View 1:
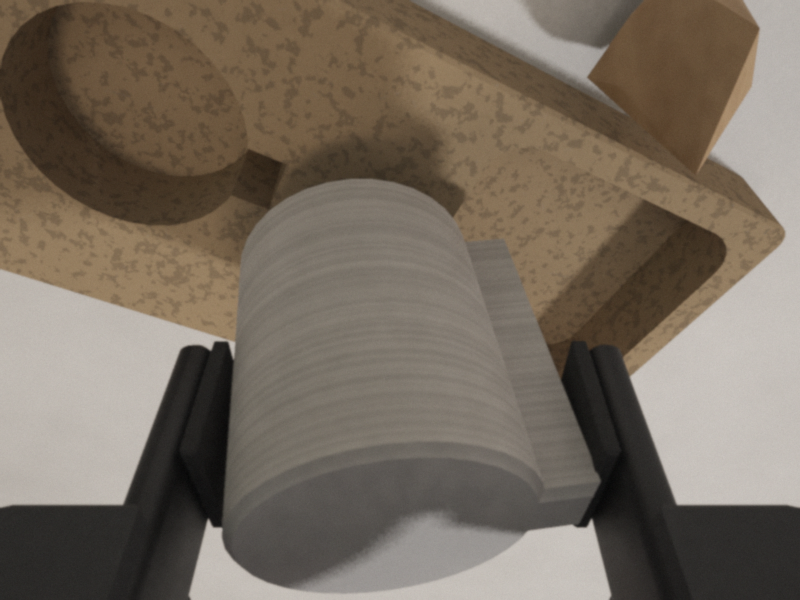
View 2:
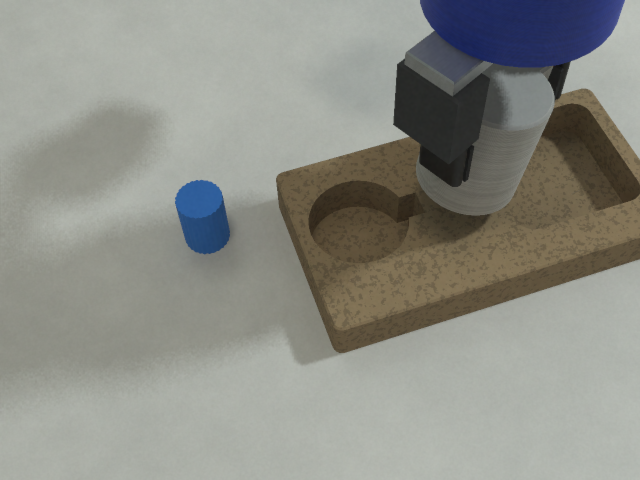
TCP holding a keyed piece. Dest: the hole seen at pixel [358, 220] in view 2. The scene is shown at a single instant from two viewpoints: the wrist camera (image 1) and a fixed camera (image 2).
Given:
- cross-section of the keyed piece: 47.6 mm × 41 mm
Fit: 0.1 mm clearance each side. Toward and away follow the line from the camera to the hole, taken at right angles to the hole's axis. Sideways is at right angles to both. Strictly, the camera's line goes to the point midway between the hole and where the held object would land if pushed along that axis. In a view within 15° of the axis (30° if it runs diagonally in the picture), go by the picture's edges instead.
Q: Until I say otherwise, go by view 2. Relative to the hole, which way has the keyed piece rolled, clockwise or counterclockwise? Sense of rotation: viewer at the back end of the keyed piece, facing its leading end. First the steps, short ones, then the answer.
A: Across its leading end, its midline runs from [429, 149] to [501, 205]
Matched to the hole, that would run from [446, 143] to [484, 213]
So it's rolled about 26° counterclockwise
=> Counterclockwise
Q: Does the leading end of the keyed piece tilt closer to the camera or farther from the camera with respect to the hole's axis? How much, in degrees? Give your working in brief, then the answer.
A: Leading end at [465, 177]
50 mm back along its center line: [499, 86]
If it were straight, that would be at [480, 91]
The difference has a component of 7.1 px farther from the camera
At about 2.04 px/mm, that's 7.1 / 2.04 = 3.5 mm
Its back end leans asin(3.5 / 50) = 4° that way, so its leading end points closer to the camera
=> 4° closer
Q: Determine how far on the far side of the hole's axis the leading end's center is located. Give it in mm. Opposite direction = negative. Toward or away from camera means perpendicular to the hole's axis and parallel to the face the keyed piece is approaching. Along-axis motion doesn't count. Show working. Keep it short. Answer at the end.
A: View 2: leading end at [465, 177], hole at [358, 220]
View 1: leading end at [355, 269], hole at [128, 128]
Let g be the gap along the axis, d the offset away from view 2's camera, and s the offset to the right in view 2
s ≈ 41.1 mm
In view 2 it looks 18.2 mm out along the axis: 0.57 g + 0.82 d - 0.08 s = 18.2
In view 1 it looks -2.9 mm out along the axis: 0.57 g - 0.81 d + 0.12 s = -2.9
Solving: g = 11.8 mm, d = 18.0 mm
=> +18.0
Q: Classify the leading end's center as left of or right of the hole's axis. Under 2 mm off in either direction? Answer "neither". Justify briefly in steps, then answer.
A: Leading end at [465, 177], hole at [358, 220]
Gap along the axis ≈ 12.1 mm
Pushed straight in, it lands at [461, 195]
Its miss has a component of 100.0 px right
Scale that way ≈ 2.43 px/mm
Offset = 100.0 / 2.43 = 41.2 mm
=> Right
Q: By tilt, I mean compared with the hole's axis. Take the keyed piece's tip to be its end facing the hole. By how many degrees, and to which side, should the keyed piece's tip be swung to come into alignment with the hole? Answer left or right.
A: 8 degrees, right
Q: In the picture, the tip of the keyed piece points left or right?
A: left
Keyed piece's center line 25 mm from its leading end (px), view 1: [369, 377]
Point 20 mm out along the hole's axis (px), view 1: [83, 189]
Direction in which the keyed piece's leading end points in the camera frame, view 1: [-0.14, -0.71, 0.69]
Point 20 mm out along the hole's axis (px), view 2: [359, 191]
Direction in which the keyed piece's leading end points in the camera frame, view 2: [-0.12, 0.59, 0.80]
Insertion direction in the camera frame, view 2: [0.03, 0.55, 0.83]
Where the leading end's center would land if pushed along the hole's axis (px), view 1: [358, 230]
